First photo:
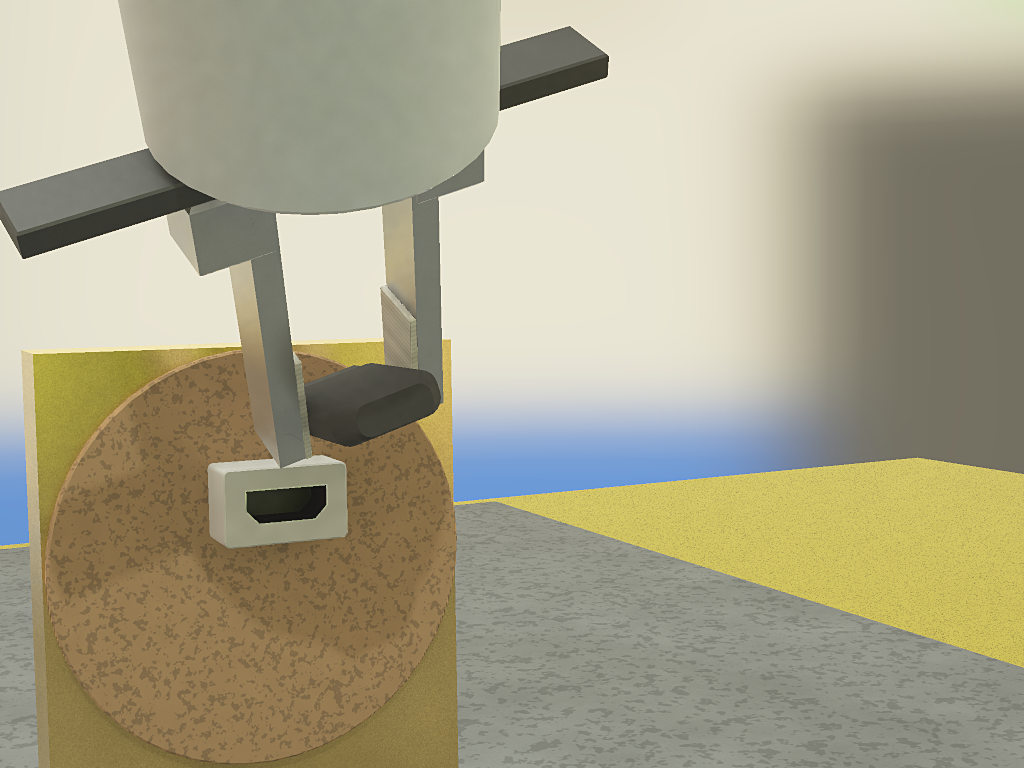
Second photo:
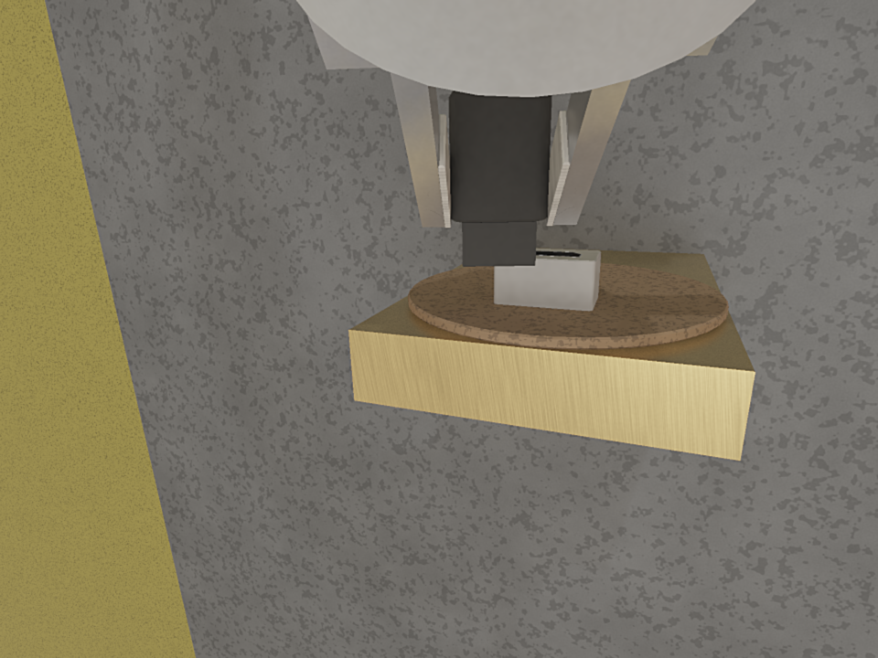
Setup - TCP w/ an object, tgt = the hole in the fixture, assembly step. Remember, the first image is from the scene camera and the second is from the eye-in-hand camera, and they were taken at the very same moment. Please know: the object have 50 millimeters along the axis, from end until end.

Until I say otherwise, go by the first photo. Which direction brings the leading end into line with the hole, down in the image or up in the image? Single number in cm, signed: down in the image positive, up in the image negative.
2.90

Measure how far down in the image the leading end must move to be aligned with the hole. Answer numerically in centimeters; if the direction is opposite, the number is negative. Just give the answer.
2.90

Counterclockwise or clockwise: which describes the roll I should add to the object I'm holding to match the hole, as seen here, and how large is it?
Clockwise, 17.6°.

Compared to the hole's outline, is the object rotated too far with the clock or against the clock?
against
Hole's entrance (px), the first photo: (287, 504)
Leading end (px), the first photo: (322, 393)
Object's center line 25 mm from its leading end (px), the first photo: (356, 401)
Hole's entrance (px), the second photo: (548, 253)
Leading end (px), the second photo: (498, 263)
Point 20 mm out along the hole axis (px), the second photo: (550, 190)
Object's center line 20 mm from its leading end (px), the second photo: (498, 192)
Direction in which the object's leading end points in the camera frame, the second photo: [0.02, 0.95, 0.31]
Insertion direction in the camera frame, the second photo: [0.02, 0.95, 0.31]
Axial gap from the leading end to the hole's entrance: 0.14 cm
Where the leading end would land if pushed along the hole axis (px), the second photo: (498, 268)
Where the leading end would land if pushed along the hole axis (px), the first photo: (320, 393)
